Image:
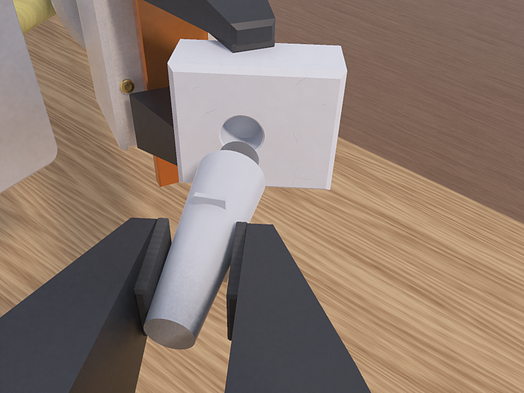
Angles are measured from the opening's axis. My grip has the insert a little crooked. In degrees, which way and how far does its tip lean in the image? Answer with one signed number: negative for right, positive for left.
-8°
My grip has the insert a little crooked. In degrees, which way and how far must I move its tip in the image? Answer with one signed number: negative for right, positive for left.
8°
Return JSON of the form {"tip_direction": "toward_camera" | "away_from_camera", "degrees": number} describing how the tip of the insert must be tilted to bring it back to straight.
{"tip_direction": "away_from_camera", "degrees": 6}
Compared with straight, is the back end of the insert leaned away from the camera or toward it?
Away from the camera
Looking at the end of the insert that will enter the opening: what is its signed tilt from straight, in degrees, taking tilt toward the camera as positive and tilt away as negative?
6°
